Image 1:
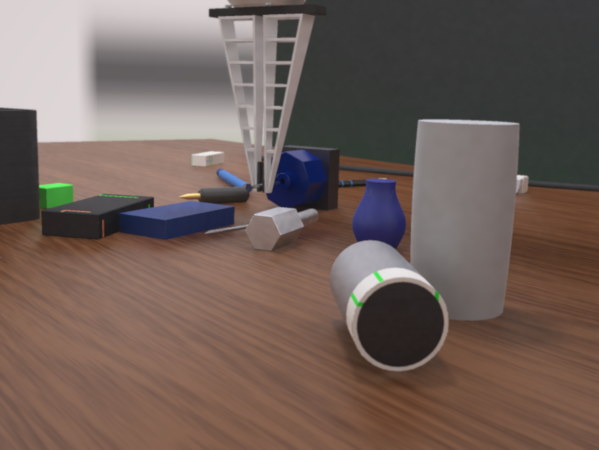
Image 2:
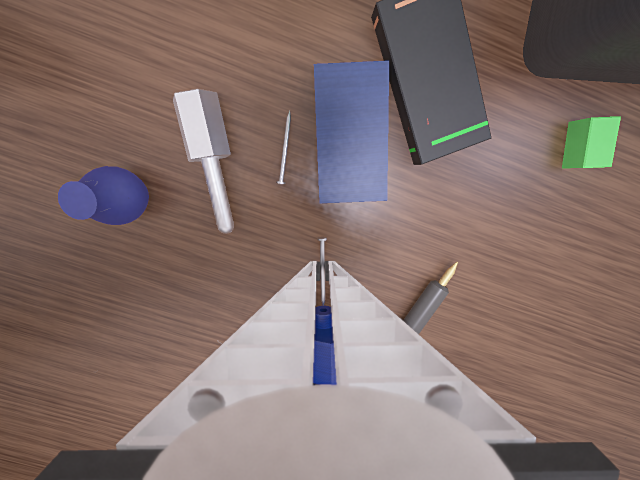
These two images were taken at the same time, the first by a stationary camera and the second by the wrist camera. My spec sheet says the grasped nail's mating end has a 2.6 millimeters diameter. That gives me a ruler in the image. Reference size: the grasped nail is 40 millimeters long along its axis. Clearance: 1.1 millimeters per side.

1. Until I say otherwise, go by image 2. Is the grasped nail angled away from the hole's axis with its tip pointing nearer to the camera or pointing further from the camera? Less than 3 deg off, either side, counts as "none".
none
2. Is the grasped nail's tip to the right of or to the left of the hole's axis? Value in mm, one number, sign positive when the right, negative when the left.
0.0
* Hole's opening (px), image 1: (282, 181)
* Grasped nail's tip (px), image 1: (280, 182)
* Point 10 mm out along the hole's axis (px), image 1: (274, 182)
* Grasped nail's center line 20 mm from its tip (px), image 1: (265, 184)
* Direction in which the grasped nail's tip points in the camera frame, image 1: [0.54, -0.14, 0.83]
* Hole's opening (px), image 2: (323, 310)
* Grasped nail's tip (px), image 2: (323, 305)
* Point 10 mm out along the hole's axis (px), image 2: (323, 294)
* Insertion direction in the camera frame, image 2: [0.02, 0.97, 0.24]
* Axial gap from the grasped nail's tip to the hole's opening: 2.7 mm
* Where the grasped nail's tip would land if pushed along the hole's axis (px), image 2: (323, 309)
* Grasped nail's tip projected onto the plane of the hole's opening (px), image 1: (282, 182)
